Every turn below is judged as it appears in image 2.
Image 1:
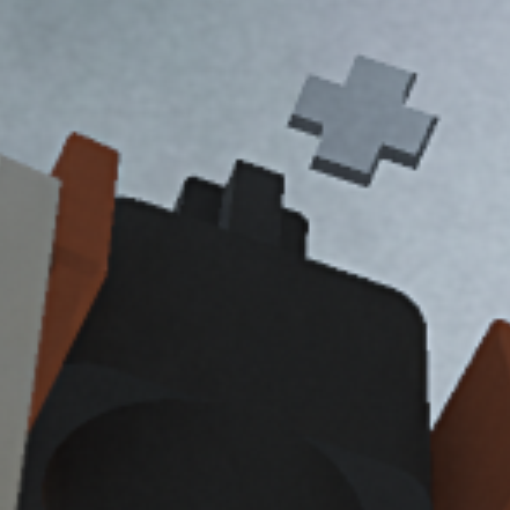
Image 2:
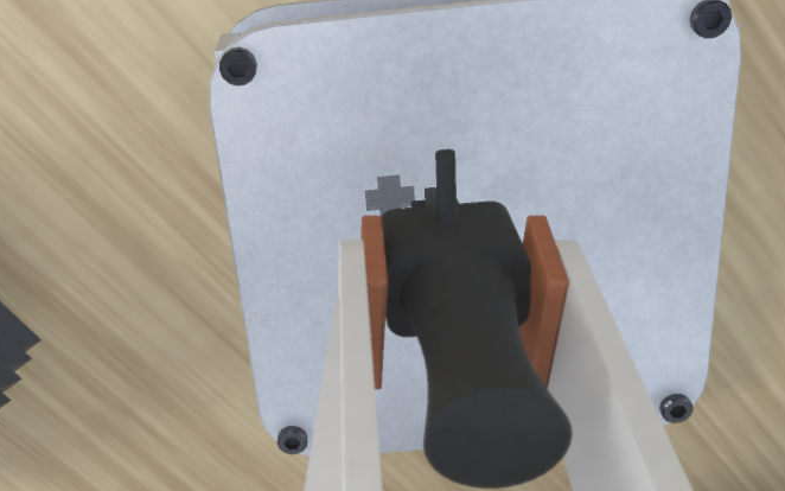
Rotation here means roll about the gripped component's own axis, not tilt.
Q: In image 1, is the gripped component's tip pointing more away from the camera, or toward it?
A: Away

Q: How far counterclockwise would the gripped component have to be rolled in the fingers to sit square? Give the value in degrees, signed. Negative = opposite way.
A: -5
